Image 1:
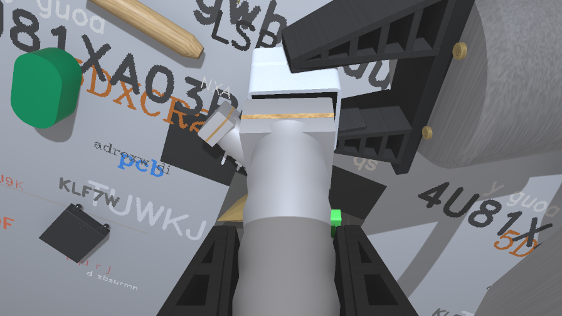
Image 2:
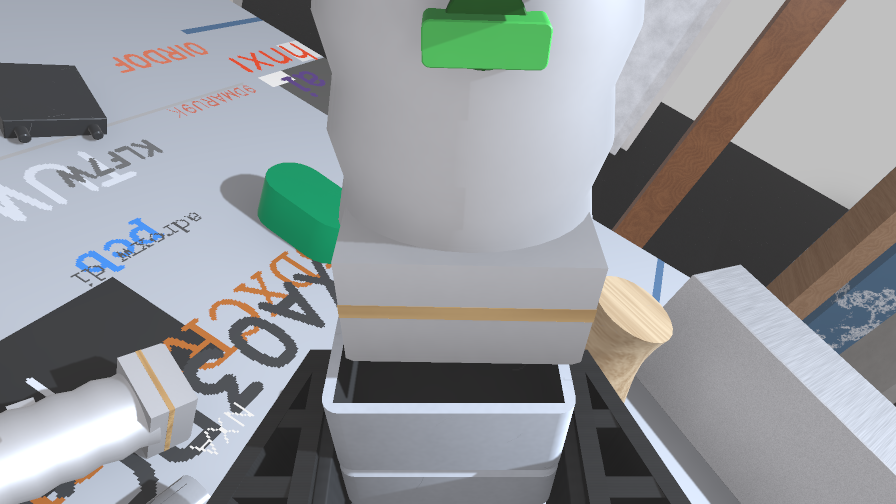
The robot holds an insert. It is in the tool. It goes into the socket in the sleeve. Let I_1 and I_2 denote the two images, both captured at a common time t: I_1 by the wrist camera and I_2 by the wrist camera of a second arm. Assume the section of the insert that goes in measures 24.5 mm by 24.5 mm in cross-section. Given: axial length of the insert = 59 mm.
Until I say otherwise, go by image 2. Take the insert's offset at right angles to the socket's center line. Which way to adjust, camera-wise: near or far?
Near.

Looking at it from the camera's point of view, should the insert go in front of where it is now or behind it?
front

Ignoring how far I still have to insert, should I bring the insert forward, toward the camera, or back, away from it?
I should bring it forward.

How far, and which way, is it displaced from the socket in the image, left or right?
1.5 mm right

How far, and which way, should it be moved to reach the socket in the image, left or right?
1.5 mm left

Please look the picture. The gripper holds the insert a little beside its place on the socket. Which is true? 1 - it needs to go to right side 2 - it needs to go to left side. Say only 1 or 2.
2

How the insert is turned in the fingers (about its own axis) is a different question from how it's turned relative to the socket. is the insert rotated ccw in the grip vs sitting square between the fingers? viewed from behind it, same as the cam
yes

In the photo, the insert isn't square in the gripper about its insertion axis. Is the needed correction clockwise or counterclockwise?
Clockwise

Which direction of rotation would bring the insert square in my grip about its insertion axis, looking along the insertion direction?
Clockwise
